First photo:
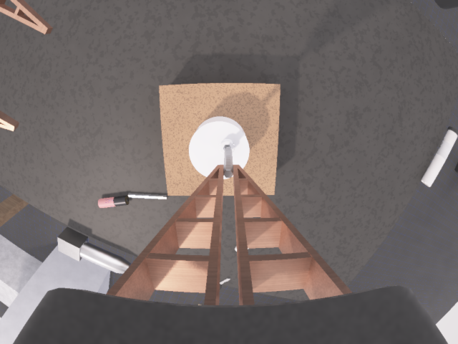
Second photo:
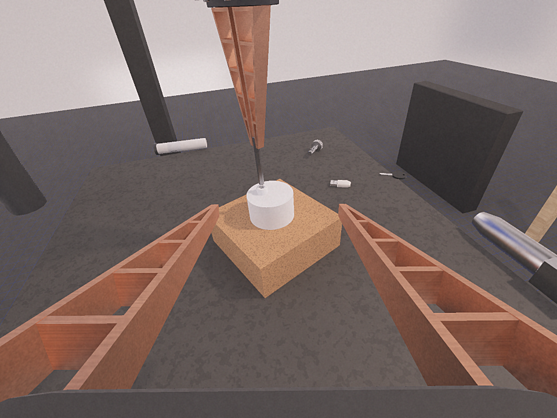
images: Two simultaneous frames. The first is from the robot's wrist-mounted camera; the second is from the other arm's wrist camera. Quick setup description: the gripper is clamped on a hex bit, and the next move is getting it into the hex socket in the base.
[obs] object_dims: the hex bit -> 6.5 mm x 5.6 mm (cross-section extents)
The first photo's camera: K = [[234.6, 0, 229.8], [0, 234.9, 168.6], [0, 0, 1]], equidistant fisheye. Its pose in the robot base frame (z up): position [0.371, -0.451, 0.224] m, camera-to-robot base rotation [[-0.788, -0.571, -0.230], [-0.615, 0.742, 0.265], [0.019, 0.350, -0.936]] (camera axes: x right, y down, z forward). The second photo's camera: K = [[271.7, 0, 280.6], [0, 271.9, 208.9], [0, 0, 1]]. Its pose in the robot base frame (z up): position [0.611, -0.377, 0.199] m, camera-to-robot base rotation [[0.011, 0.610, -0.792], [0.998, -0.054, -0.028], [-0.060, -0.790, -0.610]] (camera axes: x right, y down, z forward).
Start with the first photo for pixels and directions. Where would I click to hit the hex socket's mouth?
(227, 148)
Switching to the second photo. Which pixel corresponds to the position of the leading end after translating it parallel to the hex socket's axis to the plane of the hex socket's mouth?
(261, 186)
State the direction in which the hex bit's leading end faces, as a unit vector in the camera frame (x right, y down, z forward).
[0.07, 0.78, 0.62]
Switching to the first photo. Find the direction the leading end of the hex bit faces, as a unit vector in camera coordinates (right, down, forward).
[-0.01, -0.33, 0.94]
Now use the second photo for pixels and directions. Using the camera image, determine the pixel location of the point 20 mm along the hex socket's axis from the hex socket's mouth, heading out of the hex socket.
(260, 172)
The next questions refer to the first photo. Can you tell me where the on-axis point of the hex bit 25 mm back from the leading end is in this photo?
(228, 158)
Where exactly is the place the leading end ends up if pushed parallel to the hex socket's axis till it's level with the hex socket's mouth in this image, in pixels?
(228, 148)
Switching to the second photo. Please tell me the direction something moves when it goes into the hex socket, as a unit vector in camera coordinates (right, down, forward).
[0.06, 0.79, 0.61]
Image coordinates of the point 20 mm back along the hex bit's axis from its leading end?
(259, 169)
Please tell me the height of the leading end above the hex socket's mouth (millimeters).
3
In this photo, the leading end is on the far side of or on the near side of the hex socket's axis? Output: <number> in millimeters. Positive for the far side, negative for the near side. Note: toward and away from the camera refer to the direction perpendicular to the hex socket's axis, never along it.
1
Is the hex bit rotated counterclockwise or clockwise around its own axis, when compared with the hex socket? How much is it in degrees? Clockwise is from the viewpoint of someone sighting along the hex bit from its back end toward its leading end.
Can't tell exactly from this view: probably between 9.0 degrees clockwise and 24.0 degrees counterclockwise. I'd look again from closer, or from another side.
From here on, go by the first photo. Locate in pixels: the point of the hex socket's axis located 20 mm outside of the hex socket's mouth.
(227, 154)
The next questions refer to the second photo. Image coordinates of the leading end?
(261, 184)
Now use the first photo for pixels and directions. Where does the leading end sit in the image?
(228, 149)
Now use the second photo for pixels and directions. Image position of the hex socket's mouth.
(261, 187)
